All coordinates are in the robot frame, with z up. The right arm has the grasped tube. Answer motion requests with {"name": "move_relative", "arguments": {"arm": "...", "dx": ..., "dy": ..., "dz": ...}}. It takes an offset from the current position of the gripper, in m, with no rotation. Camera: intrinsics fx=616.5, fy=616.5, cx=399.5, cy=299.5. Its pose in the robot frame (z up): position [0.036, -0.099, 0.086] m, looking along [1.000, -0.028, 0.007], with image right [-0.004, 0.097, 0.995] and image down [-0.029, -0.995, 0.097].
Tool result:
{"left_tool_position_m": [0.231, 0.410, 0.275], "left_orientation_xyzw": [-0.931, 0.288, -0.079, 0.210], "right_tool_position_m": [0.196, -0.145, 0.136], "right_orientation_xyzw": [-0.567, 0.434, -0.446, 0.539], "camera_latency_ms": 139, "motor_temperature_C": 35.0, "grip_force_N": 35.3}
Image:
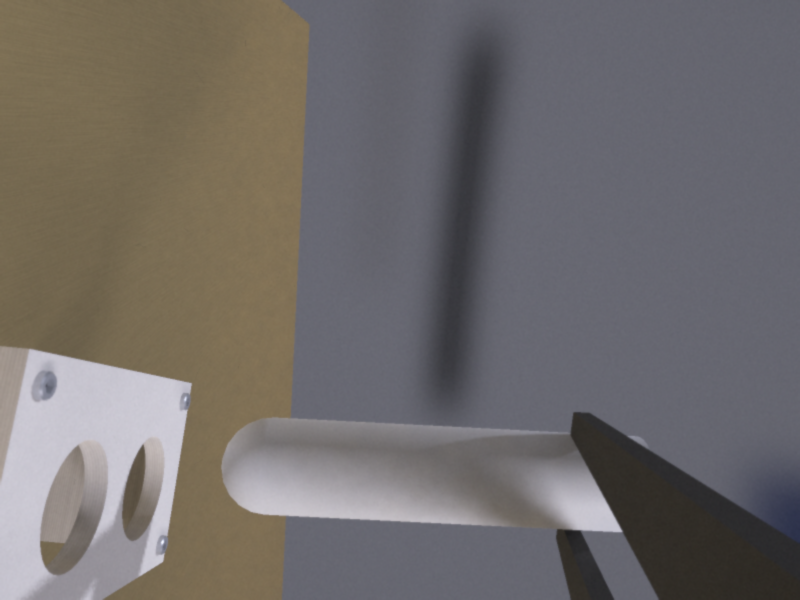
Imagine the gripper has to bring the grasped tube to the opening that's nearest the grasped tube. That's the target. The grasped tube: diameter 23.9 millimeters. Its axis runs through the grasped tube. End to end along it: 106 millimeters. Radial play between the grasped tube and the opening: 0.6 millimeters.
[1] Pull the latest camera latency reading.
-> 139 ms
